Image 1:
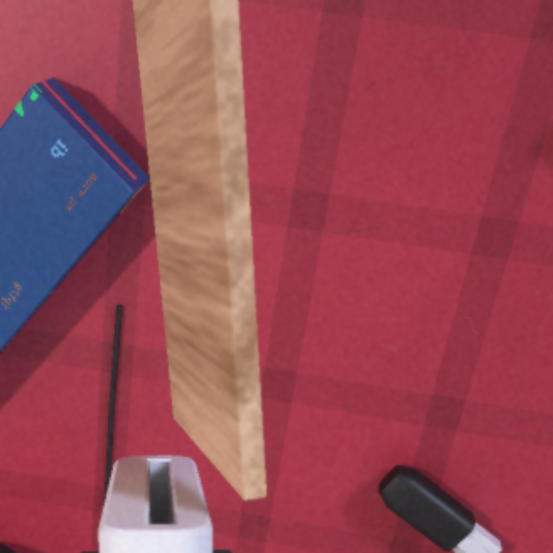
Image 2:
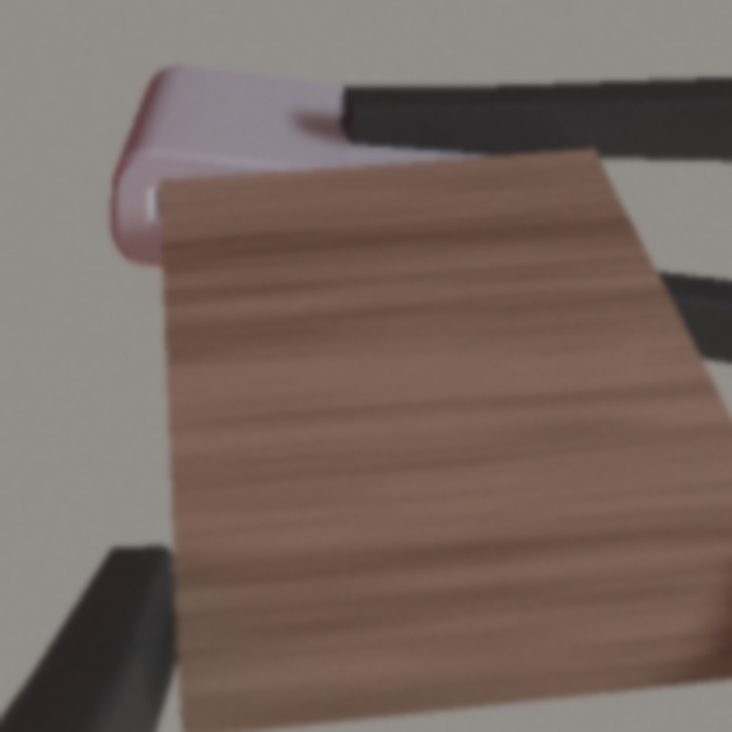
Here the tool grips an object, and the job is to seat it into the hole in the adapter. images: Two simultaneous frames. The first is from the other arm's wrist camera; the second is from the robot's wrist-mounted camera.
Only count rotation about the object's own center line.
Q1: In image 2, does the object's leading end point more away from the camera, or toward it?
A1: Away

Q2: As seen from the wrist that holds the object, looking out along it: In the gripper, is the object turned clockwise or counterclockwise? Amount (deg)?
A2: 1 degree clockwise
